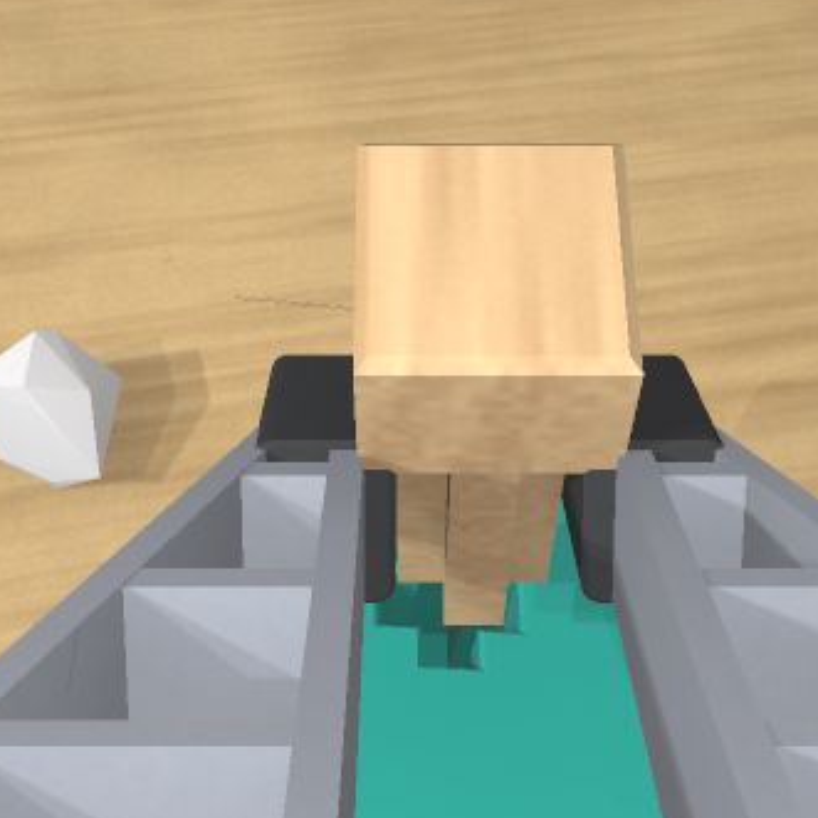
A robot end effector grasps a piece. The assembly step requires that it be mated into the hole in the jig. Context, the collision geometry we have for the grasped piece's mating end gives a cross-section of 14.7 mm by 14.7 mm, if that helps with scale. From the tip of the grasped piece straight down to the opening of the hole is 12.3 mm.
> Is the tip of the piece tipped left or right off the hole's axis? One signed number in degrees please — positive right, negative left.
5
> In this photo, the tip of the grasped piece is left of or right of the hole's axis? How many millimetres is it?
0.8 mm right
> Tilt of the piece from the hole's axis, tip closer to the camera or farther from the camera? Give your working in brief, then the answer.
If it were straight, the piece would be seen about 33° from end-on
It's seen about 24° from end-on
Its rear end leans 33 - 24 = 9° closer to the camera, so its tip points farther from the camera
So: farther
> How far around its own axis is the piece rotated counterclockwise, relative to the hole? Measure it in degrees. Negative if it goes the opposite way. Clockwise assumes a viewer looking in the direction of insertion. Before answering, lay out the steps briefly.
Across its tip, its midline runs from (406, 558) to (536, 558)
Matched to the hole, that would run from (406, 558) to (536, 558)
So it's rolled about 0°
So: 0
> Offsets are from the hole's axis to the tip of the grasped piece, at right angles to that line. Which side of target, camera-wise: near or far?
Near.
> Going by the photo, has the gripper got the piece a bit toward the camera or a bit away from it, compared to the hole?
A bit toward the camera, 2.1 mm.
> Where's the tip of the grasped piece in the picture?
(471, 558)
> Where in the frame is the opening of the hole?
(450, 600)
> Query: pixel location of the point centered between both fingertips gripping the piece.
(478, 425)
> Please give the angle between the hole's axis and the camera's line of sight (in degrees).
31
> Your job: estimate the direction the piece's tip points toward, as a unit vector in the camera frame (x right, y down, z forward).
[0.00, 0.56, 0.83]
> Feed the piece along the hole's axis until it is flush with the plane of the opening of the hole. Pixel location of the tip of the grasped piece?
(452, 619)
